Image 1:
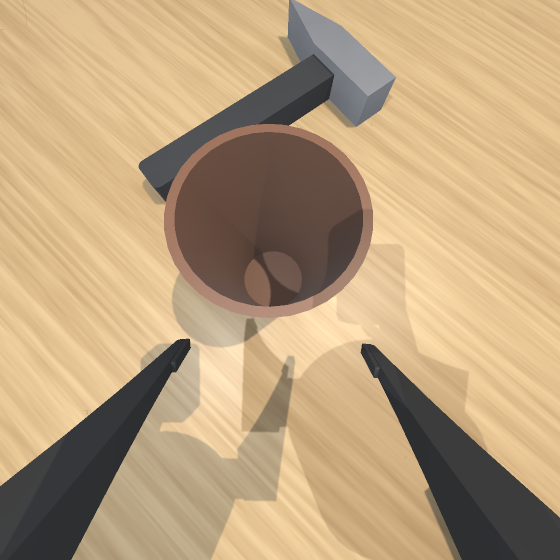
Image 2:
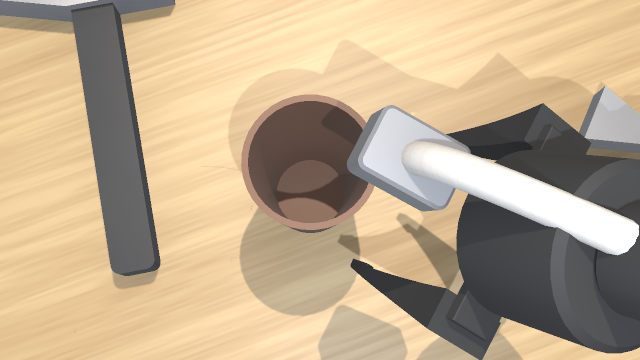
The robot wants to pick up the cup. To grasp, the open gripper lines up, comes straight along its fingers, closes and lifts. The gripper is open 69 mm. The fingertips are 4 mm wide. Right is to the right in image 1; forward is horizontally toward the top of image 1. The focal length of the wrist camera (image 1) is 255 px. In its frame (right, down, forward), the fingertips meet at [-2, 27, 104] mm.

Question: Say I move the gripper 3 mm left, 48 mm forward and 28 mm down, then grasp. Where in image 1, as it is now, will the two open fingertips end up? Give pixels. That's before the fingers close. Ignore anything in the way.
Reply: [209, 251] and [333, 254]

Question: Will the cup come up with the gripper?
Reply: Yes

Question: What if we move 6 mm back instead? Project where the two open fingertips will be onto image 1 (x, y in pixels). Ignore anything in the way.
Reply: [189, 358] and [361, 363]

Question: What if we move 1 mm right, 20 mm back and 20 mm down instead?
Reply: [203, 386] and [352, 390]
